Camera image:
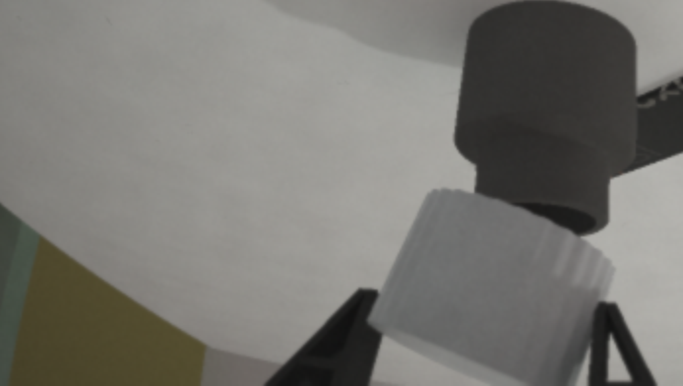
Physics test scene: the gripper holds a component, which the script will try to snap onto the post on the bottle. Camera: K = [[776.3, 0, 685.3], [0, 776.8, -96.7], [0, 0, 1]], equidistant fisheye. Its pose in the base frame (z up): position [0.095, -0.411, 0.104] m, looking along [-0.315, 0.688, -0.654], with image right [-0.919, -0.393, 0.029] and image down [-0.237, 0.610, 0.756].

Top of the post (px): (540,220)
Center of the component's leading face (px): (519,238)
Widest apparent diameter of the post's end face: 131 px
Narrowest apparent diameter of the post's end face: 38 px
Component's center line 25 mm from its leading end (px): (470,356)
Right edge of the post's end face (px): (605,225)
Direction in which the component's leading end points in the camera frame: [0.27, -0.69, 0.67]
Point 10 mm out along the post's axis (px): (538,260)
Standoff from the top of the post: 14.7 mm
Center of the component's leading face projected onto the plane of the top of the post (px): (524,167)
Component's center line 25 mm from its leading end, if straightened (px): (513,366)
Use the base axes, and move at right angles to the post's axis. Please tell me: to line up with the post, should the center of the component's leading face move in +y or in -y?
+y
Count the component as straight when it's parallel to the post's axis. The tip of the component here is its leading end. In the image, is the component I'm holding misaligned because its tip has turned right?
Yes
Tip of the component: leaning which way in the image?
Right
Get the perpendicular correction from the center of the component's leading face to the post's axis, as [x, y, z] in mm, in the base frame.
[-11.3, 32.9, 0.0]
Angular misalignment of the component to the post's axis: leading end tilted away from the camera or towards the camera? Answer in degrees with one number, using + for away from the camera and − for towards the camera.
0
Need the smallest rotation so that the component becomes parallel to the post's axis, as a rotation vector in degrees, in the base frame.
[4, -17, 0]
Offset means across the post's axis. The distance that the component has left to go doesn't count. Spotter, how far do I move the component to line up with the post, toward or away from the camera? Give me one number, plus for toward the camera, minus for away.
-34.6 mm
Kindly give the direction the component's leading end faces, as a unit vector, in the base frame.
[-0.30, -0.06, -0.95]
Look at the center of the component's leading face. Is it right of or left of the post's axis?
Left
